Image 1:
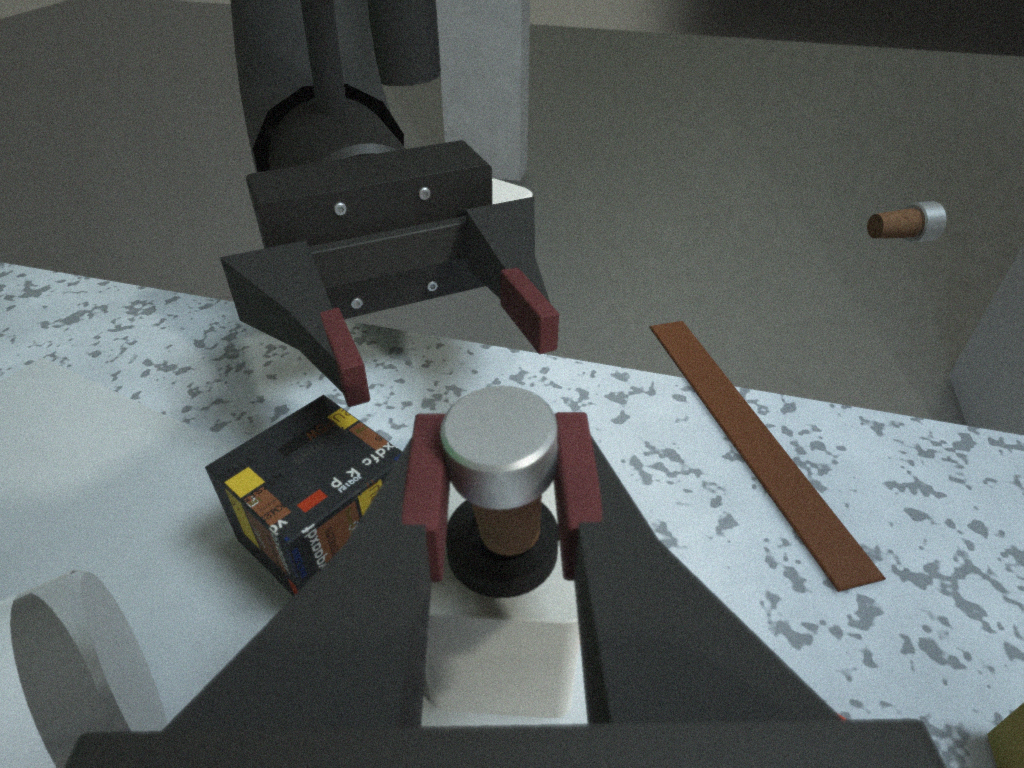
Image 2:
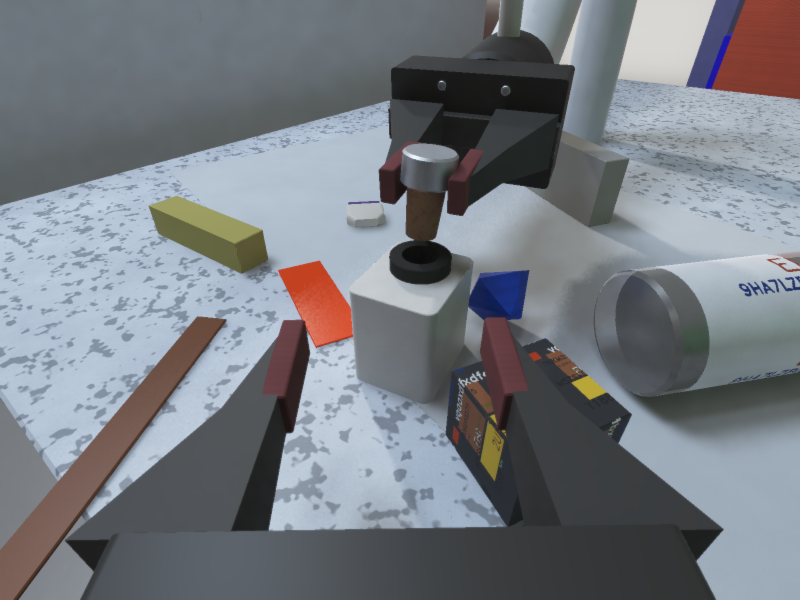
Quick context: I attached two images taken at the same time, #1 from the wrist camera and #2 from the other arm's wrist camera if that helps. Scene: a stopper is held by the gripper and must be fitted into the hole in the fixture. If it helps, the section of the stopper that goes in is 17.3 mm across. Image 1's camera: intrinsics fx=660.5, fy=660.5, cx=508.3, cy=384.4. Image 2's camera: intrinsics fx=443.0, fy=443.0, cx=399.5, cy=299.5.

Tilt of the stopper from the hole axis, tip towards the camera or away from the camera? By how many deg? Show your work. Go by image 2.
Tip at (420, 234)
30 mm back along its center line: (428, 171)
If it were straight, that would be at (423, 172)
The difference has a component of 0.8 px away from the camera
At about 0.81 px/mm, that's 0.8 / 0.81 = 1.0 mm
Its upper end leans asin(1.0 / 30) = 2° that way, so its tip points towards the camera
Answer: Towards, 2°
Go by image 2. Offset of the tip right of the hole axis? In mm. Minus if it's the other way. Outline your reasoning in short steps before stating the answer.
Tip at (420, 234), hole at (420, 254)
Gap along the axis ≈ 8.0 mm
Pushed straight in, it lands at (420, 248)
Its miss has a component of 0.3 px left
Scale that way ≈ 2.09 px/mm
Offset = 0.3 / 2.09 = 0.1 mm
Answer: -0.1
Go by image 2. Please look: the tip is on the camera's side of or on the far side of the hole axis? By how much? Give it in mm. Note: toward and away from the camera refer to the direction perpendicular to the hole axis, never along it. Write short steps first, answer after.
Image 2: tip at (420, 234), hole at (420, 254)
Image 1: tip at (510, 529), hole at (502, 531)
Let g be the gap along the axis, d the offset away from image 2's camera, and s the offset to the right in image 2
s ≈ -0.2 mm
In image 2 it looks 9.6 mm out along the axis: 0.87 g + 0.5 d = 9.6
In image 1 it looks 0.6 mm out along the axis: 0.59 g - 0.76 d - 0.26 s = 0.6
Solving: g = 7.9 mm, d = 5.4 mm
Answer: Far side, 5.4 mm
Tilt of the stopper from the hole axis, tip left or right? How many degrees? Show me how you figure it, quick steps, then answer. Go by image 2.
Tip at (420, 234)
30 mm back along its center line: (428, 171)
If it were straight, that would be at (423, 172)
The difference has a component of 5.5 px right
At about 2.3 px/mm, that's 5.5 / 2.3 = 2.4 mm
Its upper end leans asin(2.4 / 30) = 5° that way, so its tip points left
Answer: Left, 5°
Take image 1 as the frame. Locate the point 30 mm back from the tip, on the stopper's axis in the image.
(501, 450)
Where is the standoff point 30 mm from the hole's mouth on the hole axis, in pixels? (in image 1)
(501, 452)
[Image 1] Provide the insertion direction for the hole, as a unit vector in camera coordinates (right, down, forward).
[0.00, 0.76, 0.66]
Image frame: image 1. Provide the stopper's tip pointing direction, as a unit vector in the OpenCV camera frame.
[0.06, 0.71, 0.70]
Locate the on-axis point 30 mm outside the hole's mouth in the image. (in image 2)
(422, 194)
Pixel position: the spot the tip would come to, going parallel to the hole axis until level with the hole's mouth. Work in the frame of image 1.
(509, 548)
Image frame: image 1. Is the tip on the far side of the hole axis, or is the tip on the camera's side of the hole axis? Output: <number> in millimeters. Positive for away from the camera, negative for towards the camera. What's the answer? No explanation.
-5.1
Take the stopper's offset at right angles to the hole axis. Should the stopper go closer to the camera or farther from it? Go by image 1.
Farther
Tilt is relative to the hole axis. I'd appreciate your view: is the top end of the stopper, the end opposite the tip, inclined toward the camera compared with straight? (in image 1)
Yes
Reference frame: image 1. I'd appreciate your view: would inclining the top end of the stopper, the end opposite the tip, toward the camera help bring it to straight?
No
